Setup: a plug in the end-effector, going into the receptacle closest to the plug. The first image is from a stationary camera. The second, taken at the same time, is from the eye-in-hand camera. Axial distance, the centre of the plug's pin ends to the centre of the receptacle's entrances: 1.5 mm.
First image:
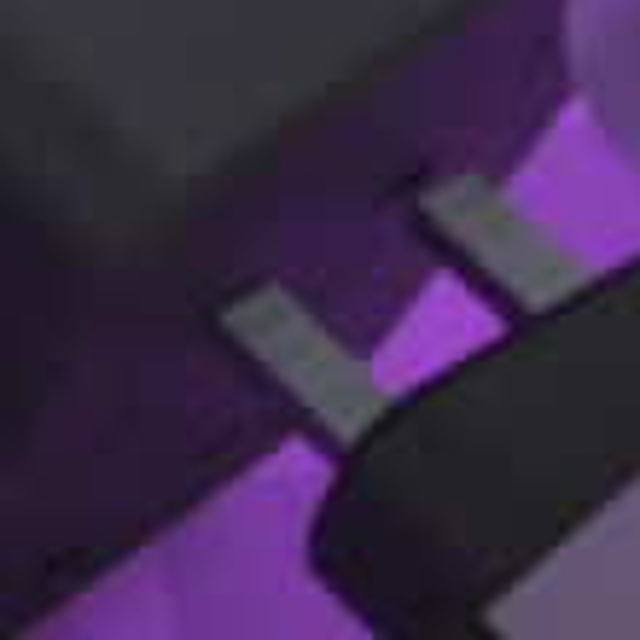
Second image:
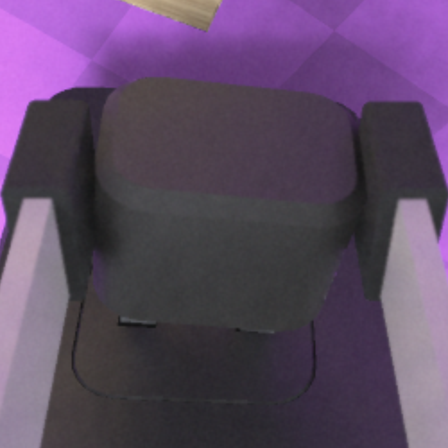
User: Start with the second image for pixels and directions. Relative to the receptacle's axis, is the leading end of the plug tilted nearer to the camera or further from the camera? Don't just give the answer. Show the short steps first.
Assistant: If it were straight, the plug would be seen about 37° from end-on
It's seen about 31° from end-on
Its rear end leans 37 - 31 = 6° nearer to the camera, so its leading end points further from the camera
Answer: Further
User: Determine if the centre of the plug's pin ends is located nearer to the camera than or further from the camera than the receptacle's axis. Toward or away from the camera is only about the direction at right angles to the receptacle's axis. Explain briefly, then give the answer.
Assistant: The second image: leading end at x=198, y=319, receptacle at x=196, y=318
The first image: leading end at x=335, y=251, receptacle at x=319, y=245
Let g be the gap along the axis, d the offset away from the second image's camera, and s the offset to the right in the second image
s ≈ 0.3 mm
In the second image it looks 0.0 mm out along the axis: 0.6 g + 0.8 d = 0.0
In the first image it looks 1.3 mm out along the axis: 0.98 g + 0.14 d - 0.11 s = 1.3
Solving: g = 1.5 mm, d = -1.1 mm
Answer: Nearer
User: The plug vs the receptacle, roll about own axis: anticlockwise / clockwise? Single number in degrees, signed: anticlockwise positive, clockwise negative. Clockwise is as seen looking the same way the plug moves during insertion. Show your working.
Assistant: Across its leading end, its midline runs from x=121, y=313 to x=273, y=325
Matched to the receptacle, that would run from x=121, y=311 to x=273, y=326
So it's rolled about 1° anticlockwise
Answer: 1
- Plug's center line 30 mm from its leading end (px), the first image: x=591, y=497
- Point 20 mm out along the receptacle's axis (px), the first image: x=491, y=408
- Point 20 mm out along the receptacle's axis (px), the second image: x=199, y=247
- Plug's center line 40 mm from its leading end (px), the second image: x=226, y=181
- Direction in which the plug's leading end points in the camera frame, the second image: [-0.14, 0.64, 0.76]
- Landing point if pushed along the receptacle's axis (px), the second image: x=198, y=324
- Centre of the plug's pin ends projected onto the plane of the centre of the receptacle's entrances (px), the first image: x=322, y=239
